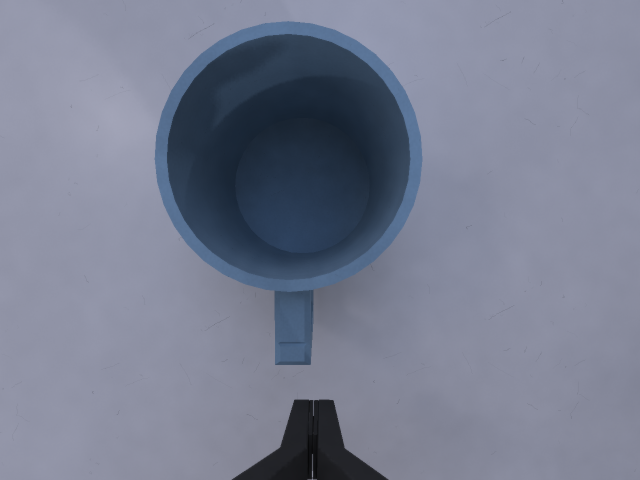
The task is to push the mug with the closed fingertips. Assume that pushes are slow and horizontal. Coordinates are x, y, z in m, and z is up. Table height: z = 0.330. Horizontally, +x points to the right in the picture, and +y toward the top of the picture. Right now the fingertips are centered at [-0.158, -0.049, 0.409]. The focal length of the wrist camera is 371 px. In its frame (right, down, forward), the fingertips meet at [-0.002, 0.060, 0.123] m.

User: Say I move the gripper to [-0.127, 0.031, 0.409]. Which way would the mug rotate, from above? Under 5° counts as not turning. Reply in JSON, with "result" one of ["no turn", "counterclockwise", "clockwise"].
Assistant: {"result": "counterclockwise"}

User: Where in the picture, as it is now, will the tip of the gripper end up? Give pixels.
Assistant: [410, 175]

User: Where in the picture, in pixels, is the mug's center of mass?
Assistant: [298, 193]
